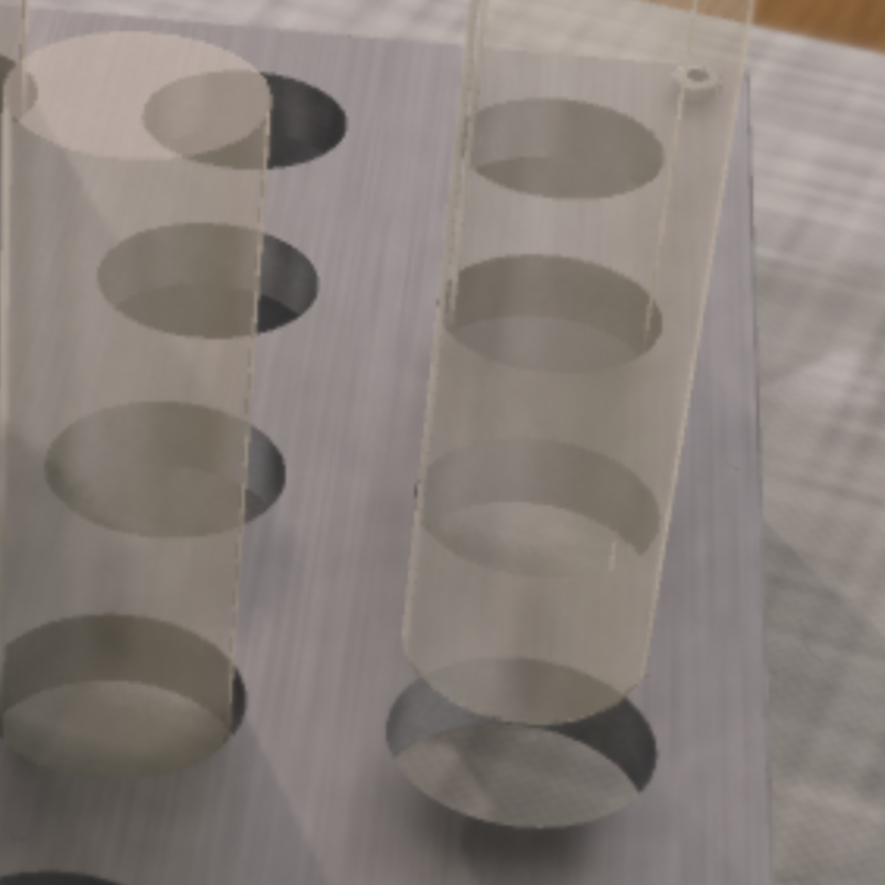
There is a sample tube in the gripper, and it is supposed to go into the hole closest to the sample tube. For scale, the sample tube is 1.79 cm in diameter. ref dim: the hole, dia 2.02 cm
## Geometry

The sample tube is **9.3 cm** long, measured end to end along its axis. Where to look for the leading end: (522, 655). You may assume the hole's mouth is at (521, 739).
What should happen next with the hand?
It's lined up and straight, so guide it straight in.

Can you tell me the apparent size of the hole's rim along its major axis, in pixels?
272

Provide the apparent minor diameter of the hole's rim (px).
167

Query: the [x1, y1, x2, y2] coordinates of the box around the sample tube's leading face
[413, 590, 631, 724]

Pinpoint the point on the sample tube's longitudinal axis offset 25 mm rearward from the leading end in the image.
(561, 370)

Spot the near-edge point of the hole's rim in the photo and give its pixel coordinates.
(509, 825)

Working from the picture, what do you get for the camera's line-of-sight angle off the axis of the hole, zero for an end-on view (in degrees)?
51

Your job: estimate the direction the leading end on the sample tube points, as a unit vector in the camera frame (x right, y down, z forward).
[-0.02, 0.80, 0.60]

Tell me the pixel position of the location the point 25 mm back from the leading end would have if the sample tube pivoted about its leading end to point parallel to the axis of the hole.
(560, 369)

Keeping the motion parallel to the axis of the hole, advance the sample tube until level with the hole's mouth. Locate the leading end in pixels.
(512, 731)
